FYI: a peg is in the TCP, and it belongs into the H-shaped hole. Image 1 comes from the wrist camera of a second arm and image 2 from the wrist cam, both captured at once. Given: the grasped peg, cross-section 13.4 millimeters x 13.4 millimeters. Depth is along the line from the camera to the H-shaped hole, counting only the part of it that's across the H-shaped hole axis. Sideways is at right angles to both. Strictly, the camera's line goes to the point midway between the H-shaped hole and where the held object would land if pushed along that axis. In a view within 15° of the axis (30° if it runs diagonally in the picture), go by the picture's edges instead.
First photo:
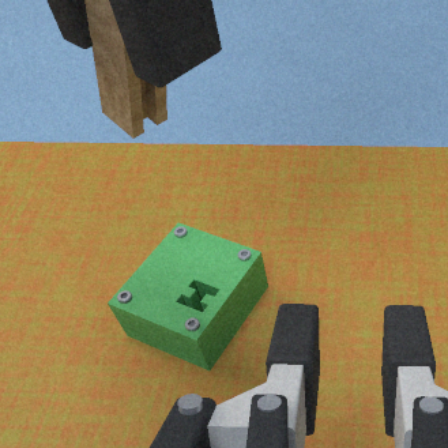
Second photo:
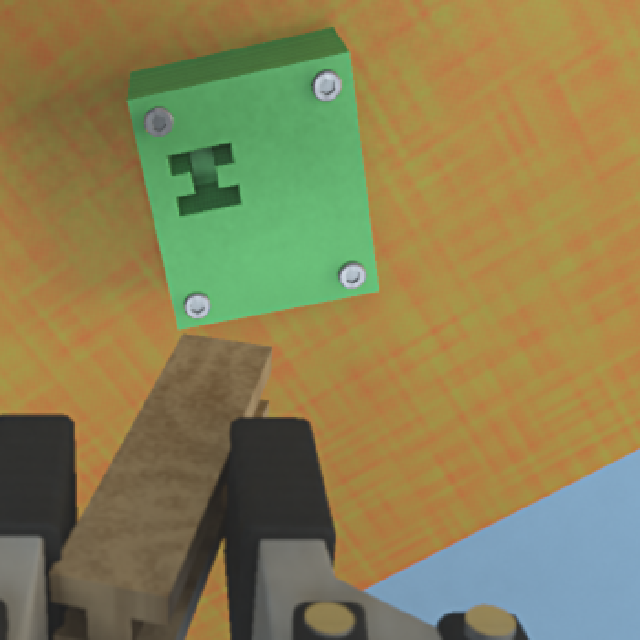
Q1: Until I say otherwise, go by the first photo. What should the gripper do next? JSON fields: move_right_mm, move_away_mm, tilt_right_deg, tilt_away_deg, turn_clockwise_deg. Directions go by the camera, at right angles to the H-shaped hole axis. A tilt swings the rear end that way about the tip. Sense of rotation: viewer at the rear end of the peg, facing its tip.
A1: {"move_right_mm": -1.6, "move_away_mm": -1.2, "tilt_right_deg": -11, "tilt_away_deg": 12, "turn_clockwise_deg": -13}
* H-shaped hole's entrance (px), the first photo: (198, 295)
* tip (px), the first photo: (135, 116)
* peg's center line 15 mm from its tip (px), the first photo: (131, 75)
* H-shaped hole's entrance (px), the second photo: (204, 180)
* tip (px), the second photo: (225, 379)
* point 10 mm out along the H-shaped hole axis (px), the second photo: (206, 195)
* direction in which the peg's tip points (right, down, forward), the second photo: [0.29, -0.55, 0.78]
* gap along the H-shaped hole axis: 88 mm
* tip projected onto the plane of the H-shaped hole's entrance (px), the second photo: (205, 189)
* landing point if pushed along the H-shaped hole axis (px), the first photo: (201, 292)
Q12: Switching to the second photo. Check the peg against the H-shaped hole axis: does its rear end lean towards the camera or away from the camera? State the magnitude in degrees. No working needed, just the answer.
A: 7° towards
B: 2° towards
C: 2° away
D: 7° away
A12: C
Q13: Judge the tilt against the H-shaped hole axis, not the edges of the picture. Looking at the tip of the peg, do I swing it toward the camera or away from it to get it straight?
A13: Away
